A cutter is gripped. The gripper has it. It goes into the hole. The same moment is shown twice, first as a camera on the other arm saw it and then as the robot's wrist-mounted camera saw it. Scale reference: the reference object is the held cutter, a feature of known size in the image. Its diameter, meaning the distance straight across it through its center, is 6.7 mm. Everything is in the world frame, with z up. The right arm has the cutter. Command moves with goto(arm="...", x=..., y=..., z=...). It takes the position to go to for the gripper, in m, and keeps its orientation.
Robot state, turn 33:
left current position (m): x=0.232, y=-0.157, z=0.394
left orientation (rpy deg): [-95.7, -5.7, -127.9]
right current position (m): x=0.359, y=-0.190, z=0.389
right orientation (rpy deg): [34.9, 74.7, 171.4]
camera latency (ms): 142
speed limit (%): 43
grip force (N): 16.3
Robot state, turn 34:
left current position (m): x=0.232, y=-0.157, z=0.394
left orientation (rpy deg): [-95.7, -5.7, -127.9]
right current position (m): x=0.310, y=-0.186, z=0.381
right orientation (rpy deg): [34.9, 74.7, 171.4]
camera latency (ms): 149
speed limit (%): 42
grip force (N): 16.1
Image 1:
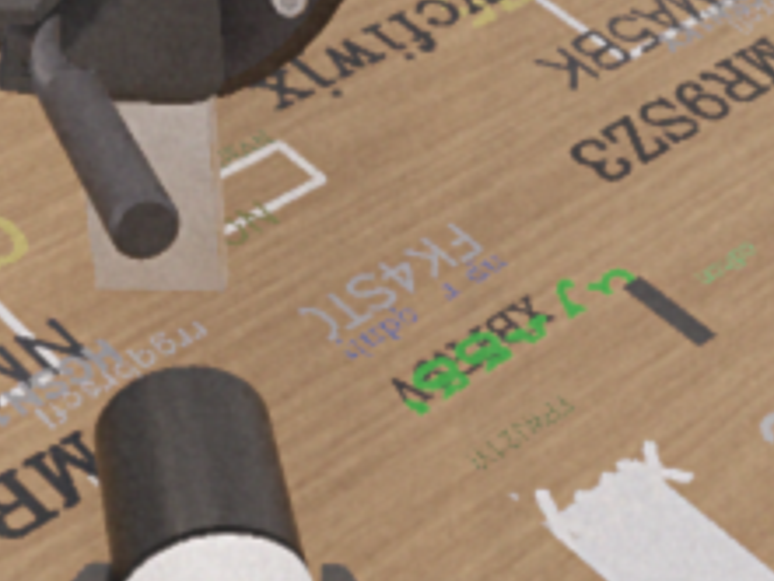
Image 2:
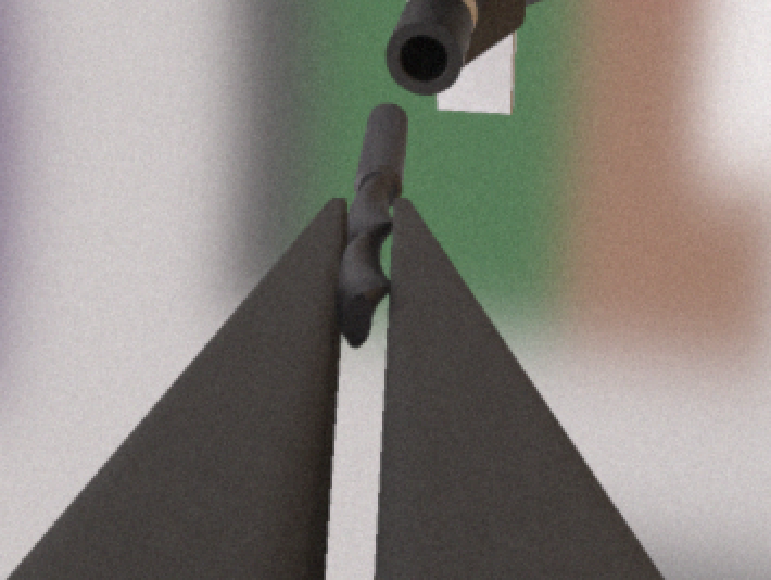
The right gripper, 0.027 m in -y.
goto(arm="right", x=0.310, y=-0.213, z=0.381)
